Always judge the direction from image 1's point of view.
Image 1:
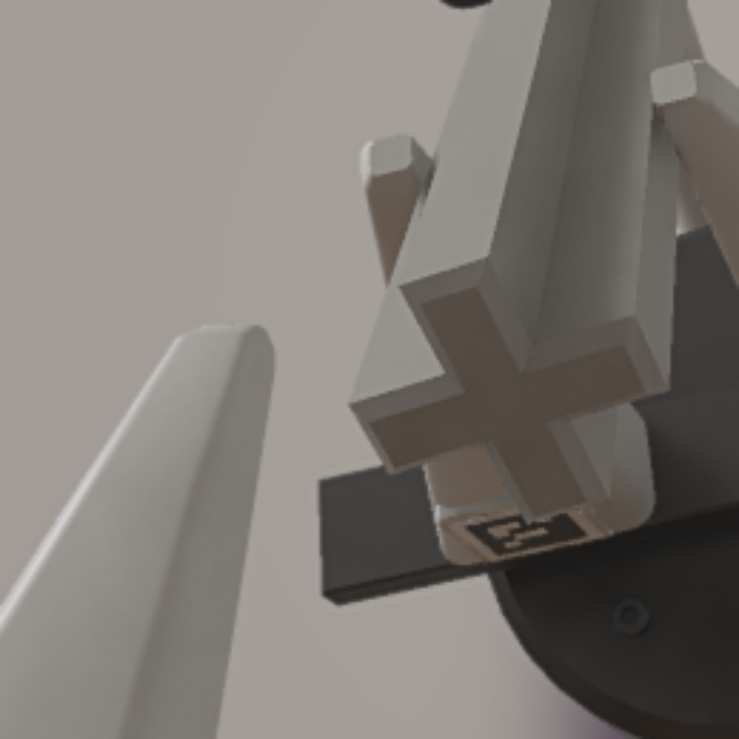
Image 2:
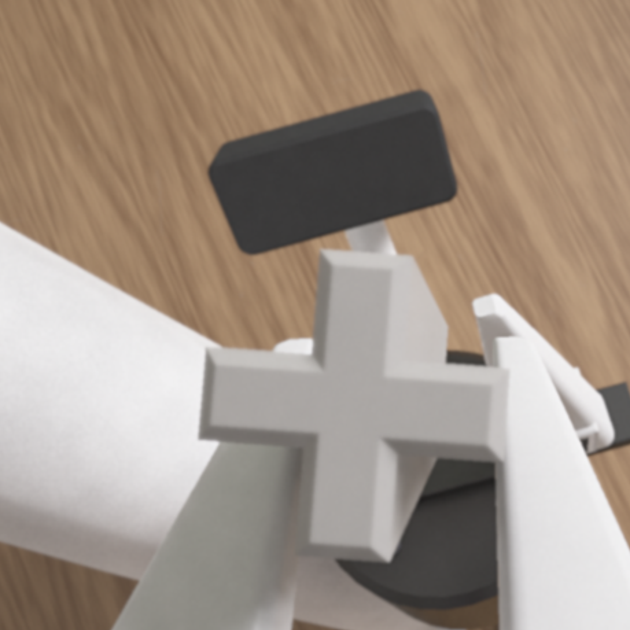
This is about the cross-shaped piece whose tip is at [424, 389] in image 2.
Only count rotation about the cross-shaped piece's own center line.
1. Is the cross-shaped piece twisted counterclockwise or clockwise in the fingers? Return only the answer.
counterclockwise

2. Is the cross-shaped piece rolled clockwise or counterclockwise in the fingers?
counterclockwise

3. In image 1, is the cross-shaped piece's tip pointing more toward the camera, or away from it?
toward
